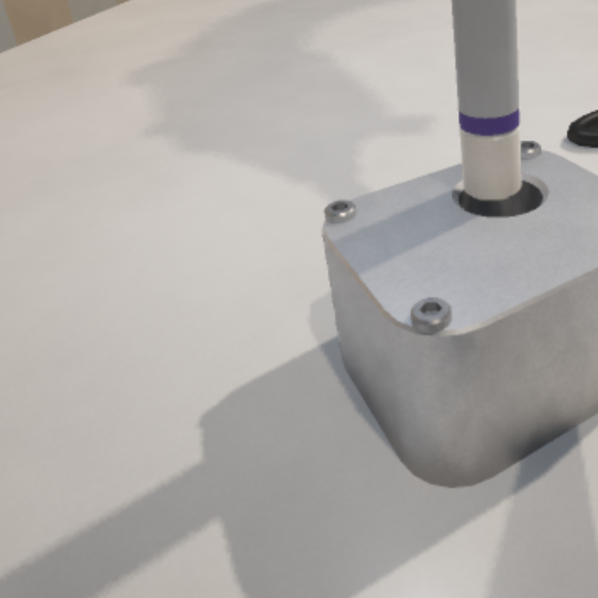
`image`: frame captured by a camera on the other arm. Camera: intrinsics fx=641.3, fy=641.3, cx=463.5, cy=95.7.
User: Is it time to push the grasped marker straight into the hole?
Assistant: Yes. It's lined up and straight, so slide it straight in.
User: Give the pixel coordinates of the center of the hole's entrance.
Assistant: [500, 192]
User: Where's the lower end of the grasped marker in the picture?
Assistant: [492, 189]
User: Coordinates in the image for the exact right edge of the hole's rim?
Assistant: [542, 190]
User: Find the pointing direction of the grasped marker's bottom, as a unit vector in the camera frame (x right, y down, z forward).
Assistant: [0.06, 0.93, 0.35]
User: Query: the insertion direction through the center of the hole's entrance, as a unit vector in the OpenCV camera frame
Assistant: [0.06, 0.94, 0.35]
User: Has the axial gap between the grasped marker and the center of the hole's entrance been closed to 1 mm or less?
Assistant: Yes
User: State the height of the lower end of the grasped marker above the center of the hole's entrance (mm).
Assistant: 0.2 mm
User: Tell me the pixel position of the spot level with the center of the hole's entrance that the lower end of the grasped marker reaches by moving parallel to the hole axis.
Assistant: [492, 189]
